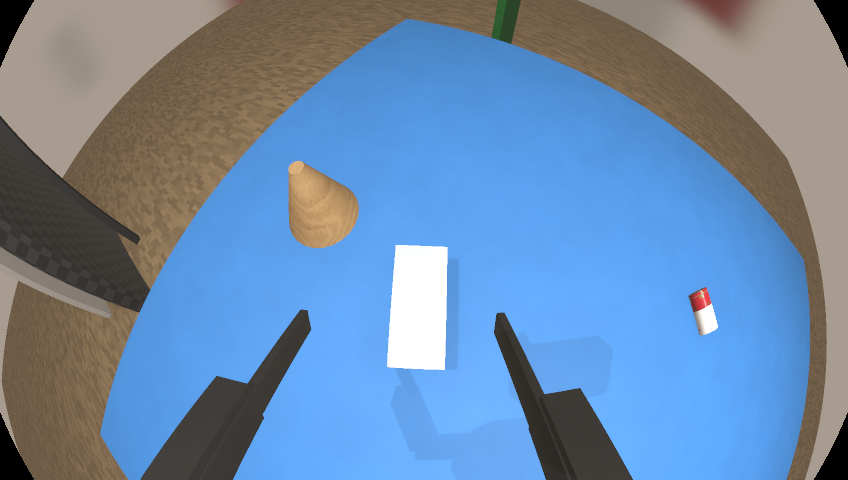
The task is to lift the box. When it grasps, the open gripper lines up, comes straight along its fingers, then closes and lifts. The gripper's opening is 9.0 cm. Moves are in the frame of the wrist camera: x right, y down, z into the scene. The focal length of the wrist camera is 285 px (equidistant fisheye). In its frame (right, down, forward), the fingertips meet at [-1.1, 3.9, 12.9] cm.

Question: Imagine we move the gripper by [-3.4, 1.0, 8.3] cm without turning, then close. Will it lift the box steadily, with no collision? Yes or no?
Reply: No
